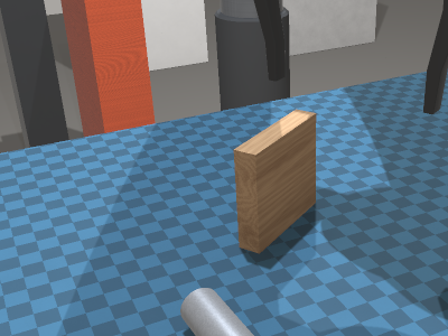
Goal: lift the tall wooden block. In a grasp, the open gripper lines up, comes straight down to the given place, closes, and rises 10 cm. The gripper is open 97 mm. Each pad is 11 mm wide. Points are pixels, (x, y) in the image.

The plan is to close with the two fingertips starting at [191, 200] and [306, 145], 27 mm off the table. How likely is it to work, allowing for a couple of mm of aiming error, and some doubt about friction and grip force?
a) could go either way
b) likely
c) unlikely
c
